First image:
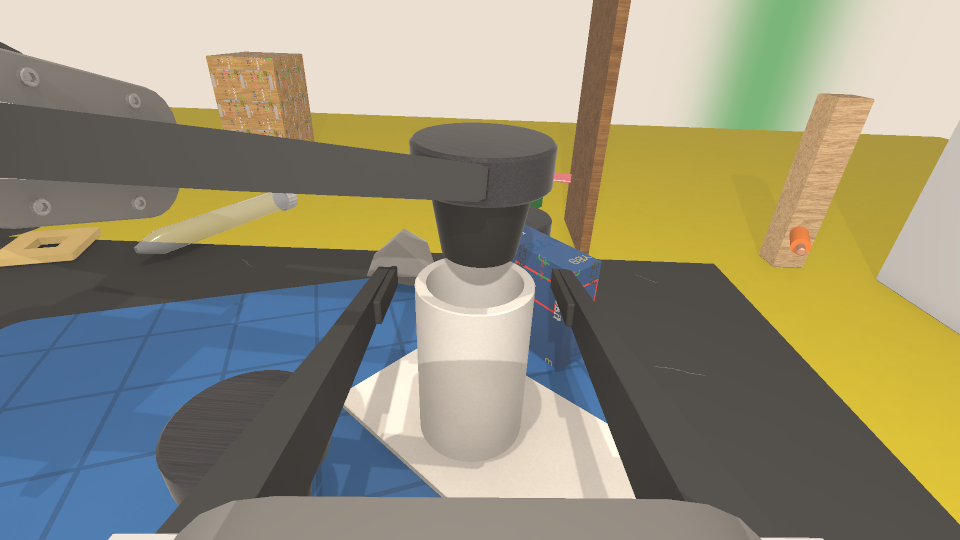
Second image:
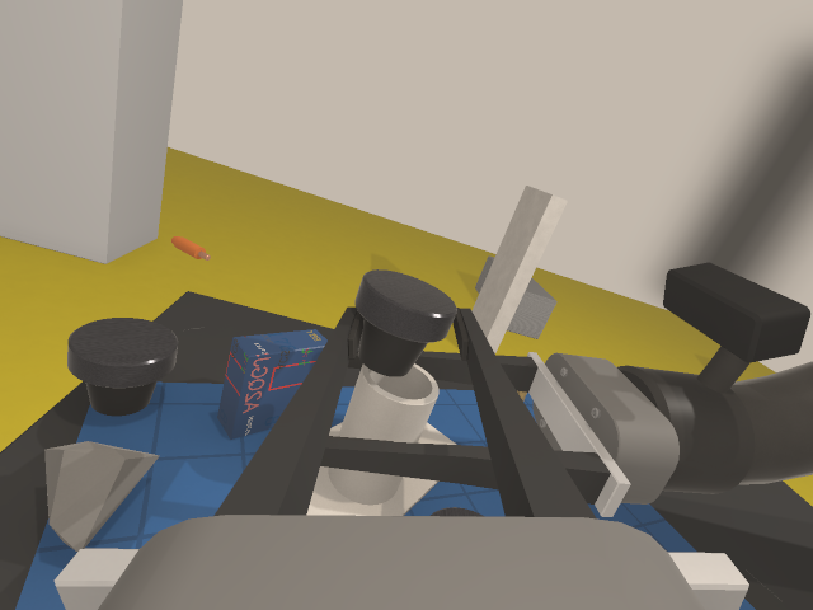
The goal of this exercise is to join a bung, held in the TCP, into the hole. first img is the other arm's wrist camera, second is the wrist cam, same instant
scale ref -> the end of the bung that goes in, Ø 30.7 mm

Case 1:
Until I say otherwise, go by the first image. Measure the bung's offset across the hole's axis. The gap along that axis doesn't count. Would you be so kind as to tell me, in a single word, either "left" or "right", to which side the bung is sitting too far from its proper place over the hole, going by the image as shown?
right

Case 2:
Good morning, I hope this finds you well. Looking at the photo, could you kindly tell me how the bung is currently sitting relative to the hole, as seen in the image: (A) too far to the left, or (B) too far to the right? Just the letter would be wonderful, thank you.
B

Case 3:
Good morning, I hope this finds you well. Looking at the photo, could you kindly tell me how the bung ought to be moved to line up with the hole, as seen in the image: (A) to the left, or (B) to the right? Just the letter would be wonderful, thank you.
A

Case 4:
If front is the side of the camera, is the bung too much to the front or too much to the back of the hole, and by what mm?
Too much to the back, 10.2 mm.

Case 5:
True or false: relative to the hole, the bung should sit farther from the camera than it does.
False
